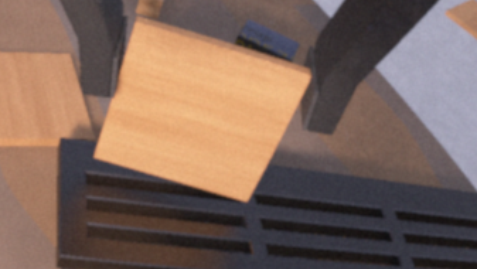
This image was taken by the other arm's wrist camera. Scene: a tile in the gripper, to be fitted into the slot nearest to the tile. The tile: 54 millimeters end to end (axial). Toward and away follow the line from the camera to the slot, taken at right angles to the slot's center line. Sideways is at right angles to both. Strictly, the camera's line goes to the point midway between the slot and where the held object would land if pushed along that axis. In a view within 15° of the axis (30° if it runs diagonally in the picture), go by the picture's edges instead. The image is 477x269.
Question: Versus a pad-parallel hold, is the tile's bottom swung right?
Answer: No
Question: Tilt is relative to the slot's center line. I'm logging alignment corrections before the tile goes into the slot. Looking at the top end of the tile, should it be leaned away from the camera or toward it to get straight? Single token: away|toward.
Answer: toward
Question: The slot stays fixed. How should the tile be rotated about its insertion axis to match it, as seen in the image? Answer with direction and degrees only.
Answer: counterclockwise 11.8 degrees
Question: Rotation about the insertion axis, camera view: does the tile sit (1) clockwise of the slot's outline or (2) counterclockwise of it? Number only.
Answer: 1
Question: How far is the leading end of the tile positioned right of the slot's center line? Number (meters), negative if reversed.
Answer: 0.001
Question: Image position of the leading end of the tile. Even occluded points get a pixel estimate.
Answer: [172, 176]
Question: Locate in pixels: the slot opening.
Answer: [165, 187]
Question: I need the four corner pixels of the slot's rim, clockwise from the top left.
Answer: [86, 171], [239, 190], [241, 201], [87, 183]
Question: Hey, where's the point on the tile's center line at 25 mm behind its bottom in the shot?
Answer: [195, 120]
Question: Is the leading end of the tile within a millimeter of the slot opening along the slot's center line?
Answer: No
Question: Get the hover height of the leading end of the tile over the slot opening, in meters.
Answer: 0.007
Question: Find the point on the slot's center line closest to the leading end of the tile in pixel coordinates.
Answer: [171, 173]
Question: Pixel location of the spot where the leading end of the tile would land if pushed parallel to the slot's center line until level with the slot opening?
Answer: [166, 189]
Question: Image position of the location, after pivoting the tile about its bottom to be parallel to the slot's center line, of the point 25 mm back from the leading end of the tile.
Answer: [194, 122]
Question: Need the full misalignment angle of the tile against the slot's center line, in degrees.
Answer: 2.2
